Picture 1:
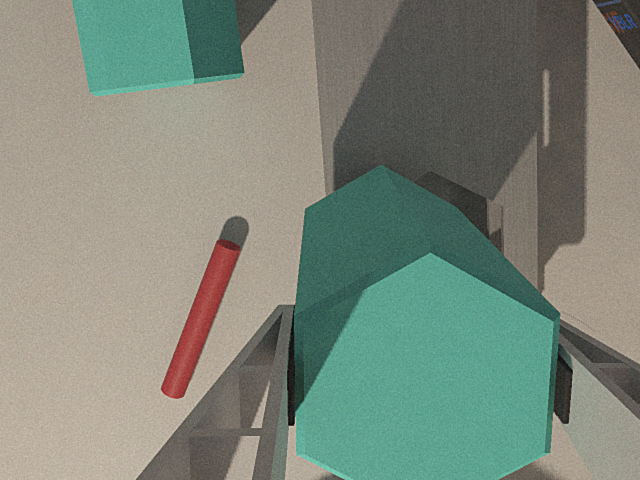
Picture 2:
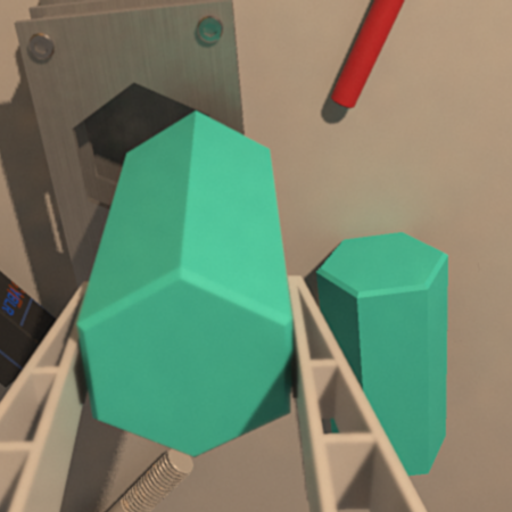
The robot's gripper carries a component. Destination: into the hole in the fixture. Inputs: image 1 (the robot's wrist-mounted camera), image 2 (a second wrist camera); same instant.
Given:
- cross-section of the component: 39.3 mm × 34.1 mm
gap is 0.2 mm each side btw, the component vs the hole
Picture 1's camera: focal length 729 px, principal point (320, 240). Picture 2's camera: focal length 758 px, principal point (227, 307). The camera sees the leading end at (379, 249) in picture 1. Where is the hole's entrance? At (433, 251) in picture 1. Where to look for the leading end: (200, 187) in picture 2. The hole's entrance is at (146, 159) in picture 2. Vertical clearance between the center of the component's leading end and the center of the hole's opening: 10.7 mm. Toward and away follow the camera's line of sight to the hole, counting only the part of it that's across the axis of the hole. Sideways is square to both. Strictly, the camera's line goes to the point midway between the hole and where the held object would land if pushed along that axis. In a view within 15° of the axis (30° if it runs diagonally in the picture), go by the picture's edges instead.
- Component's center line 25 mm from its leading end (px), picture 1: (390, 280)
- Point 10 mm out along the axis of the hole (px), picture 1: (439, 262)
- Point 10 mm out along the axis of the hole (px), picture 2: (143, 175)
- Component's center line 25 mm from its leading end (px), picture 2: (197, 234)
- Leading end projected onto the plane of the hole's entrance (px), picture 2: (201, 170)
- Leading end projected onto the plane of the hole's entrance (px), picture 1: (376, 238)
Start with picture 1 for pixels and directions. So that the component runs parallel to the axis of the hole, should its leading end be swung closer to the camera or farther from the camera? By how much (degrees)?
0°
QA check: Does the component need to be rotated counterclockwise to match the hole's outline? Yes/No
Yes
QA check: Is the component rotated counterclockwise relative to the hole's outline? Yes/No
No
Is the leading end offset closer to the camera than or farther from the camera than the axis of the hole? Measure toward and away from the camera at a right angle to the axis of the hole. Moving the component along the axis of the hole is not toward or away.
Closer
